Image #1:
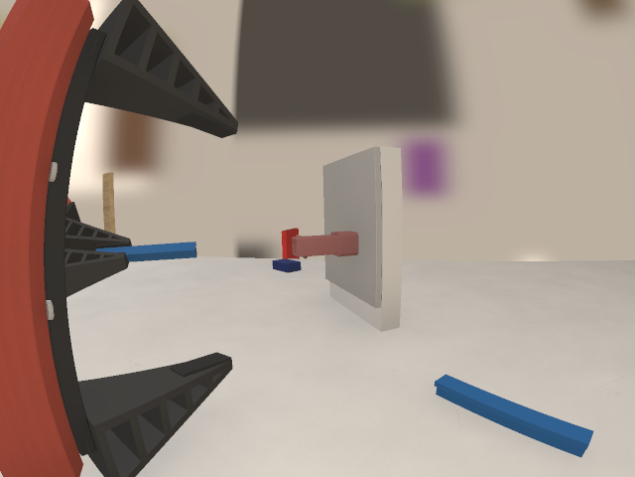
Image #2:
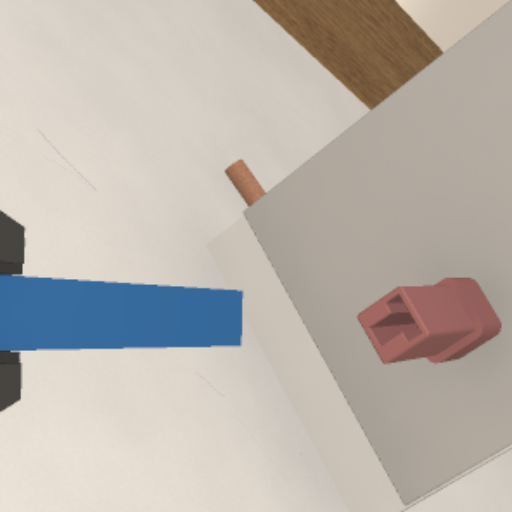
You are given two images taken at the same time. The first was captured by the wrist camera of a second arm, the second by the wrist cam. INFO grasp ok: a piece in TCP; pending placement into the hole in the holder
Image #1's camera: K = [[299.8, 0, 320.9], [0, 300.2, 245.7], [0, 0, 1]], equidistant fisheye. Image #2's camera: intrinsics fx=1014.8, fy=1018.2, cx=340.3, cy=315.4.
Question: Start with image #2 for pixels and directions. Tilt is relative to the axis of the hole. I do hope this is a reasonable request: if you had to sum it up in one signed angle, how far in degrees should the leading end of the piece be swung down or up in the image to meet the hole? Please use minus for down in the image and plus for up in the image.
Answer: +2.7°
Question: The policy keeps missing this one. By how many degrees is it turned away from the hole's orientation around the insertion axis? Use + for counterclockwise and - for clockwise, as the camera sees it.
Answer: -32.6°
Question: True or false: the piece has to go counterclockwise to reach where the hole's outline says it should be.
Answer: True.
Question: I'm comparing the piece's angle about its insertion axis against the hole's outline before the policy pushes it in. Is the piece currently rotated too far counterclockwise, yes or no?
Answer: No.
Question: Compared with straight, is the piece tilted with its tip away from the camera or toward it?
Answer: It's tilted with its tip toward the camera.
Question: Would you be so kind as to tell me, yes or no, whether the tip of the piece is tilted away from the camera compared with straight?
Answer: No
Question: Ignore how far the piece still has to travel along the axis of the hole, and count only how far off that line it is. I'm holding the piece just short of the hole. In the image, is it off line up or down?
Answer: up
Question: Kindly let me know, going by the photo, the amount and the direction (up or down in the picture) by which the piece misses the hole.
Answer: Up, 3.8 mm
